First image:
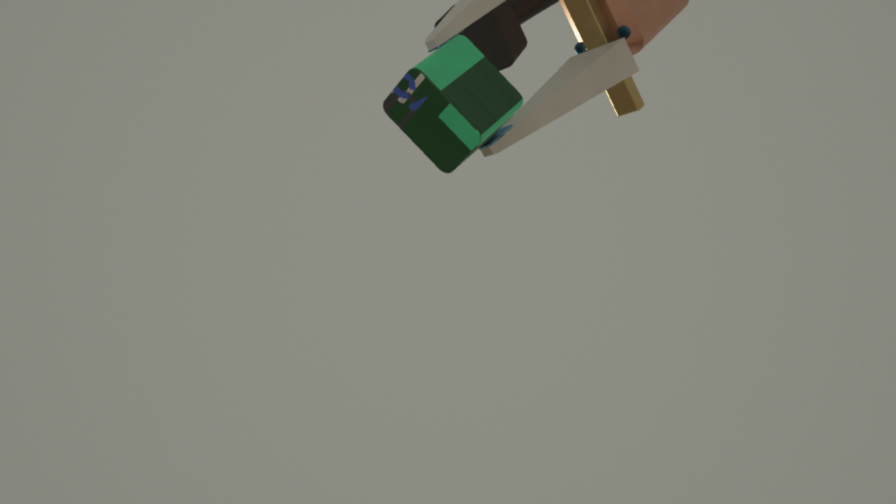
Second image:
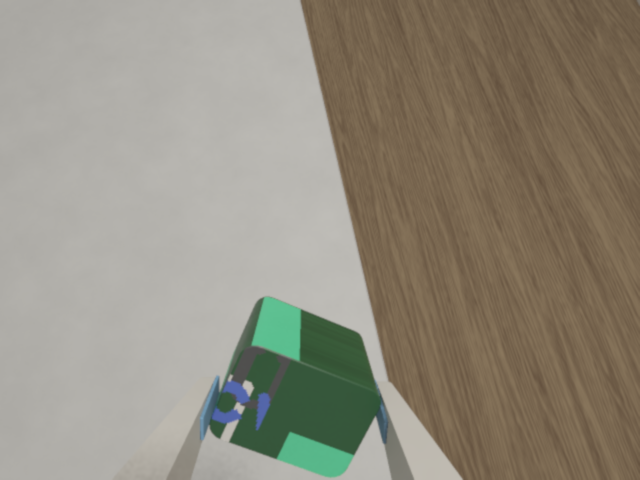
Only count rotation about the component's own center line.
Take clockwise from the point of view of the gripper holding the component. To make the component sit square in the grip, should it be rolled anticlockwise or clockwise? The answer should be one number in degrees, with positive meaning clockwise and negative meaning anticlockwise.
-21.5

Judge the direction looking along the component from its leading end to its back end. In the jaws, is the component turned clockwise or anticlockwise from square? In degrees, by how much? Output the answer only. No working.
21.5 degrees anticlockwise

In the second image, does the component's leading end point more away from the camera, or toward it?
away

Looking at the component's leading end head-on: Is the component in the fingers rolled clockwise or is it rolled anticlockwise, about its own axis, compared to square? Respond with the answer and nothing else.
anticlockwise

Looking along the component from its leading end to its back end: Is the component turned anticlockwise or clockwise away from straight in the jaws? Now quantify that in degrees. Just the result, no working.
21.5 degrees anticlockwise
